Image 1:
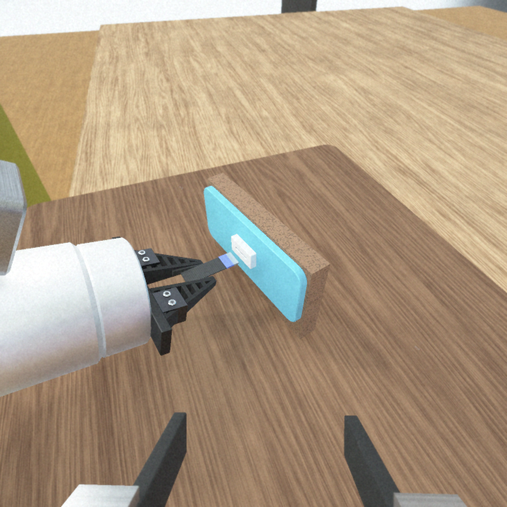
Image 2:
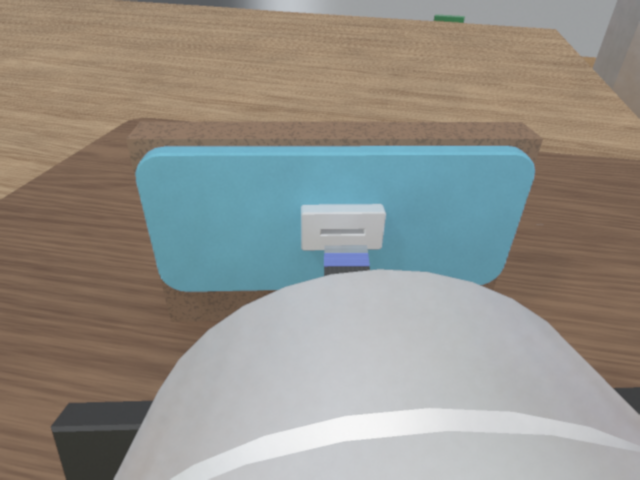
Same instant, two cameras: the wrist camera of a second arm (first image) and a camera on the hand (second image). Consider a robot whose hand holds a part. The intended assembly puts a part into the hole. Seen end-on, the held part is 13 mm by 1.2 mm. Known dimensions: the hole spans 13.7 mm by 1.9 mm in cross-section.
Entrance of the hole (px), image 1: (240, 252)
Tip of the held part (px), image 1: (234, 257)
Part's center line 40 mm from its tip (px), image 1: (184, 279)
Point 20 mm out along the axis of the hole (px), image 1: (217, 264)
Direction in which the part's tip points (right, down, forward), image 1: [0.86, -0.37, 0.36]
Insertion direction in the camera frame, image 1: [0.82, -0.41, 0.40]
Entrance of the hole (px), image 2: (342, 232)
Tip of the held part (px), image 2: (345, 246)
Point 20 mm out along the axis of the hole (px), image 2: (350, 272)
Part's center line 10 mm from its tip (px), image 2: (346, 267)
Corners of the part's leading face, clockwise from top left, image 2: (324, 245), (367, 245), (366, 248), (324, 248)
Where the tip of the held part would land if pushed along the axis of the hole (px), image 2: (343, 236)
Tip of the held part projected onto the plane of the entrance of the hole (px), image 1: (241, 254)

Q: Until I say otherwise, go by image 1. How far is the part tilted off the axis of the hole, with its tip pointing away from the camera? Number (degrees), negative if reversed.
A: -2

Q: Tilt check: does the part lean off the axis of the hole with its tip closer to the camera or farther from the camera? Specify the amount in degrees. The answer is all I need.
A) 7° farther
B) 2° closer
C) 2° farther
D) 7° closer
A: B

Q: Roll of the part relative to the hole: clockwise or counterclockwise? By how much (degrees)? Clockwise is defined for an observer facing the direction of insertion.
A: Counterclockwise, 2°

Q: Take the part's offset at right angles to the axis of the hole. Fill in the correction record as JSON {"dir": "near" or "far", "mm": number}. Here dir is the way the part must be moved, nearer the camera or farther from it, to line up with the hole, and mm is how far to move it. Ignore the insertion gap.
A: {"dir": "near", "mm": 1}

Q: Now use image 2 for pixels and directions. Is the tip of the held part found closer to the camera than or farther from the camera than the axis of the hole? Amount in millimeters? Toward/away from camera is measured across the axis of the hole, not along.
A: Farther, 2 mm

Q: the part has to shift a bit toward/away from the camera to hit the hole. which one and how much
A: toward, 2 mm

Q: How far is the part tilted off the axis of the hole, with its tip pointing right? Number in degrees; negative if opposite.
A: 4
